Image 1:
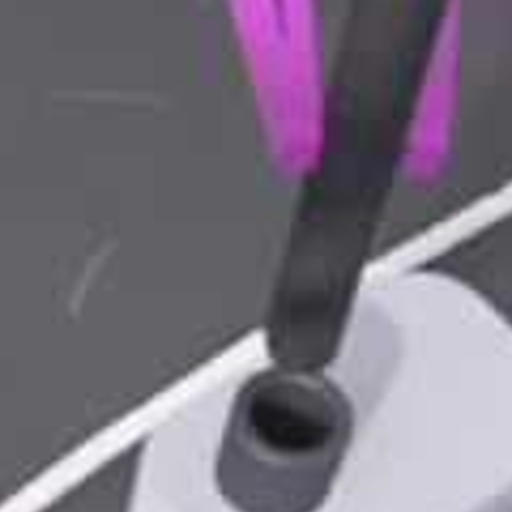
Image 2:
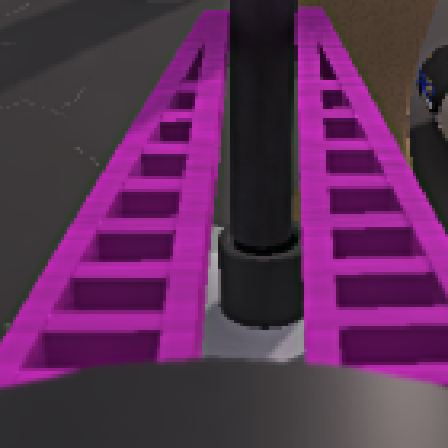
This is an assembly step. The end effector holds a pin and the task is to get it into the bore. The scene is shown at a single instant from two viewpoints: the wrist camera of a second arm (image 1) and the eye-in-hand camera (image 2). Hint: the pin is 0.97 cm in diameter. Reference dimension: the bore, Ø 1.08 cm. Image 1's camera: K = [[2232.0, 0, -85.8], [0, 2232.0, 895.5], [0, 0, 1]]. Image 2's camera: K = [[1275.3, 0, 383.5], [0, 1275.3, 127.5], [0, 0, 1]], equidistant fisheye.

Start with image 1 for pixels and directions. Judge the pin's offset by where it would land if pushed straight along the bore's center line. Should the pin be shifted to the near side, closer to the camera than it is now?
Yes
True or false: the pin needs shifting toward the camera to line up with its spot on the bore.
True
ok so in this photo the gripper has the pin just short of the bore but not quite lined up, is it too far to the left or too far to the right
too far to the left
